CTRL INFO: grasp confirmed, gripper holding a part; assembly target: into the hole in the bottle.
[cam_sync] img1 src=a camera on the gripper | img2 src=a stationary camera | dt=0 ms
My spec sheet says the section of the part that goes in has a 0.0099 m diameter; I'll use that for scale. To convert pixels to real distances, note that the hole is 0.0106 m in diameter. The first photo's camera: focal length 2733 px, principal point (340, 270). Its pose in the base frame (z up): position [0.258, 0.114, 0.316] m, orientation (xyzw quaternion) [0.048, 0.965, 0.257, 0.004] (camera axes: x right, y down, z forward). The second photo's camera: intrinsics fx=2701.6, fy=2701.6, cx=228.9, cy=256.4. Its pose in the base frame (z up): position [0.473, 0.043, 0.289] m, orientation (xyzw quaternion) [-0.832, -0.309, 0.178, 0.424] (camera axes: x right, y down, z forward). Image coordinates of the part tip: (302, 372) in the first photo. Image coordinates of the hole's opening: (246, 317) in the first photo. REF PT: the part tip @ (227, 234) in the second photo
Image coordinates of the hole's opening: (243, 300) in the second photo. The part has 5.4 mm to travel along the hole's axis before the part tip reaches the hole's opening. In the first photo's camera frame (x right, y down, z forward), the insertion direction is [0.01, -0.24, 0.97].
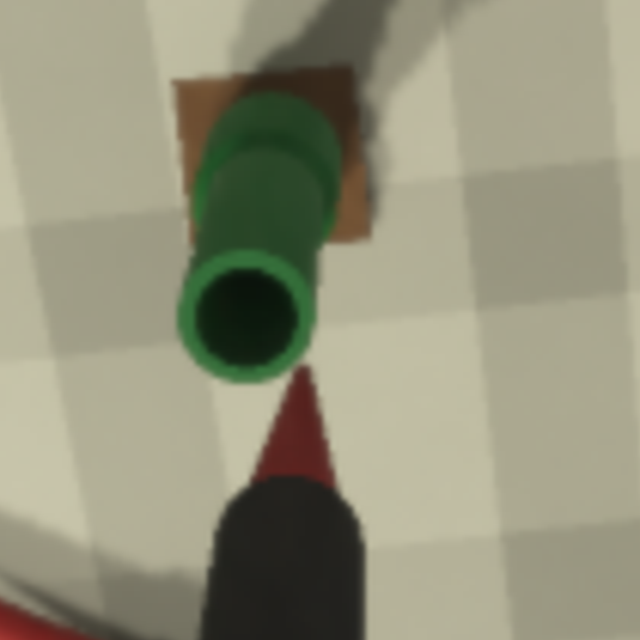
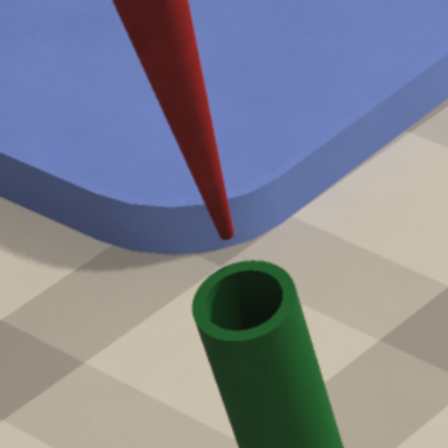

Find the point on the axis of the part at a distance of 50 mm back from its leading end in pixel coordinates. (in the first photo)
(289, 542)
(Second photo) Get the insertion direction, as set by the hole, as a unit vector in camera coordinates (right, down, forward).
[0.21, 0.66, 0.72]
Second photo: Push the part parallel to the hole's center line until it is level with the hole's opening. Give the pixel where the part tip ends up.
(235, 262)
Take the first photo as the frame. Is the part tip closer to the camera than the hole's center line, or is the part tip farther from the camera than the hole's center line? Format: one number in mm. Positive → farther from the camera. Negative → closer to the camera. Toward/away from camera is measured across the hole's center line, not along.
+3.4
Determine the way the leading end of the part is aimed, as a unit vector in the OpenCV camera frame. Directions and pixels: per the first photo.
[0.01, -0.24, 0.97]
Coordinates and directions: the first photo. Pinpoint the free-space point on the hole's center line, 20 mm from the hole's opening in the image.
(237, 373)
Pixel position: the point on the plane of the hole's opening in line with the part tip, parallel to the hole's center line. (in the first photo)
(304, 357)
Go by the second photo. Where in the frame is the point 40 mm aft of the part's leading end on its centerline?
(156, 15)
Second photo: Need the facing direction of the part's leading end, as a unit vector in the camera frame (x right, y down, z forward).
[0.21, 0.66, 0.72]
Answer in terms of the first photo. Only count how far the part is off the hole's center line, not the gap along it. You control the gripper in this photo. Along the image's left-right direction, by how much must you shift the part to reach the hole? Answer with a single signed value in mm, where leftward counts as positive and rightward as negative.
+6.3 mm
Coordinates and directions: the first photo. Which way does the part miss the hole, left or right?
right
